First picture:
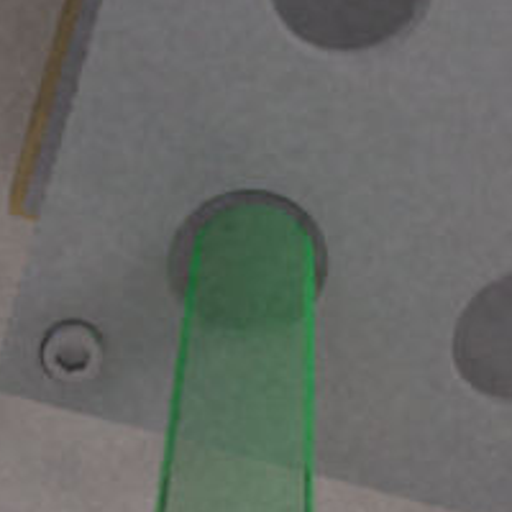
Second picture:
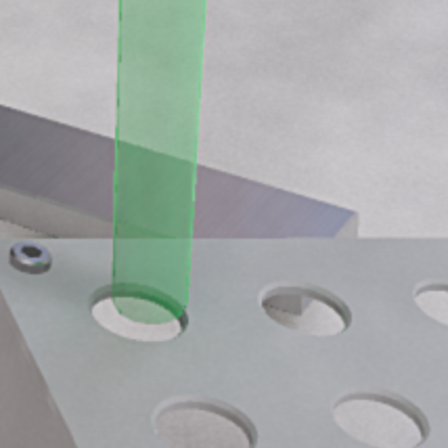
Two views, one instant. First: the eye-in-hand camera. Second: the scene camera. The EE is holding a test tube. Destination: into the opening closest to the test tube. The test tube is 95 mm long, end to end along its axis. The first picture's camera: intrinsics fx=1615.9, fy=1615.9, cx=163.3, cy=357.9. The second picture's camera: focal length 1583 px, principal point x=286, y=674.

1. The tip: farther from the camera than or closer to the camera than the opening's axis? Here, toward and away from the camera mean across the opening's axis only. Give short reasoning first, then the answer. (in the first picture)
The first picture: tip at x=253, y=253, opening at x=247, y=266
The second picture: tip at x=149, y=306, opening at x=138, y=311
Let g be the gap along the axis, d the offset away from the first picture's camera, and s the offset to the right in the first picture
s ≈ 0.6 mm
In the first picture it looks -0.9 mm out along the axis: 0.38 g + 0.93 d - 0.01 s = -0.9
In the second picture it looks 1.0 mm out along the axis: 0.85 g - 0.42 d - 0.32 s = 1.0
Solving: g = 0.8 mm, d = -1.3 mm
So: closer

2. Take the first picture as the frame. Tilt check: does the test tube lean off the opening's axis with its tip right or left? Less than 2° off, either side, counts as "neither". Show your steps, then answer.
Tip at x=253, y=253
30 mm back along its center line: x=237, y=474
If it were straight, that would be at x=285, y=433
The difference has a component of 55.0 px left
At about 16.16 px/mm, that's 55.0 / 16.16 = 3.4 mm
Its tail end leans asin(3.4 / 30) = 7° that way, so its tip points right
So: right

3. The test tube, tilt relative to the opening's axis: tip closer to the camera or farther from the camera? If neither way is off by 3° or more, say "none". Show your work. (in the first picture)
Tip at x=253, y=253
30 mm back along its center line: x=237, y=474
If it were straight, that would be at x=285, y=433
The difference has a component of 34.8 px farther from the camera
At about 14.16 px/mm, that's 34.8 / 14.16 = 2.5 mm
Its tail end leans asin(2.5 / 30) = 5° that way, so its tip points closer to the camera
So: closer
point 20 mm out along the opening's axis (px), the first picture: x=266, y=376
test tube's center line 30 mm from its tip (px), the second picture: x=159, y=72
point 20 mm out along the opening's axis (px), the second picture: x=167, y=166
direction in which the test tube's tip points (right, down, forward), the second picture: [-0.10, 0.72, 0.69]
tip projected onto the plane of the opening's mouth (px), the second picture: x=148, y=311
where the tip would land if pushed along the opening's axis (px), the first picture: x=252, y=250
